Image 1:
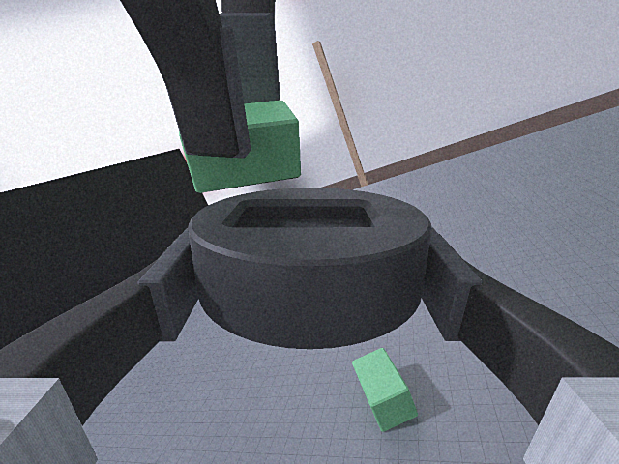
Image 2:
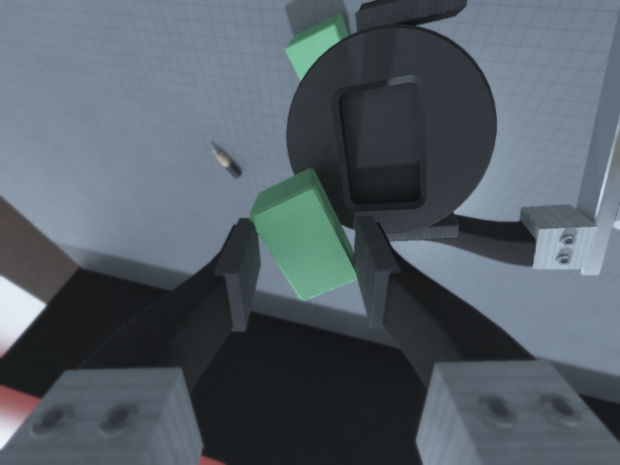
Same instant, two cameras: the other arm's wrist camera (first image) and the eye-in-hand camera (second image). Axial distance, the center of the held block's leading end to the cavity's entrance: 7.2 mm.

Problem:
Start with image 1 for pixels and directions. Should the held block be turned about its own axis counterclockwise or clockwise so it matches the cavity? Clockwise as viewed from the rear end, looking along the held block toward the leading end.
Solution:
Clockwise
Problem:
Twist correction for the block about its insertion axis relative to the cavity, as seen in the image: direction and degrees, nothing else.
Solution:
clockwise 16°
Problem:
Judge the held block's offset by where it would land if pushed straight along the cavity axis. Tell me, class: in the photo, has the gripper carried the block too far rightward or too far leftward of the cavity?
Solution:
It has carried it too far leftward.
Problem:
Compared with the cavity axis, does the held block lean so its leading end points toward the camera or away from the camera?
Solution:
Away
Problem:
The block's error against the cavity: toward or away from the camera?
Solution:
Away
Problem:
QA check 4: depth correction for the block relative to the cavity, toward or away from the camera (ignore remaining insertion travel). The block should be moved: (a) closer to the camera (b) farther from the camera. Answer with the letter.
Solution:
a
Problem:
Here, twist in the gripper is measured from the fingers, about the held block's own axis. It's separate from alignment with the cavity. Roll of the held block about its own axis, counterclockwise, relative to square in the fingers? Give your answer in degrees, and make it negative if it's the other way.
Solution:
26
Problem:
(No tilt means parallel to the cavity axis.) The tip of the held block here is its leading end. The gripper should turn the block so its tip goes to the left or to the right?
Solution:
So the tip goes to the left.
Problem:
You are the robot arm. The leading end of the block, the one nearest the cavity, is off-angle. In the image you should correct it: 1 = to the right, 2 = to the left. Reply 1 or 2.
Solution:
2
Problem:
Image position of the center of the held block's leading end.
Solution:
[247, 171]
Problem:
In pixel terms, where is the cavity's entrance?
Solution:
[304, 211]
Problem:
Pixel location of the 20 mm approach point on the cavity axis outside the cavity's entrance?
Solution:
[303, 140]
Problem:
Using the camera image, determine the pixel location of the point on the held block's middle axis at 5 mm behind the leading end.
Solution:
[244, 159]
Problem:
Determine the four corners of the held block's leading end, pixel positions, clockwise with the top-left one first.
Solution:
[198, 165], [286, 153], [299, 177], [199, 193]
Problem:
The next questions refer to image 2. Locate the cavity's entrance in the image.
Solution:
[379, 151]
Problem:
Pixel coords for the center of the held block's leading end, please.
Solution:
[306, 222]
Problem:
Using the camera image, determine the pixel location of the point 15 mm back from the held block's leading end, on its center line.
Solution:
[307, 240]
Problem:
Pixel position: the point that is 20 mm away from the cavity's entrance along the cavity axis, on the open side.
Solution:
[371, 169]
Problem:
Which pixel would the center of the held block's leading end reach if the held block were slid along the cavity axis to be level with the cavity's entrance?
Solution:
[312, 214]
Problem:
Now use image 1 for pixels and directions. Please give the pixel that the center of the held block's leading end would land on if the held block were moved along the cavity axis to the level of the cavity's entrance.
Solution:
[248, 190]
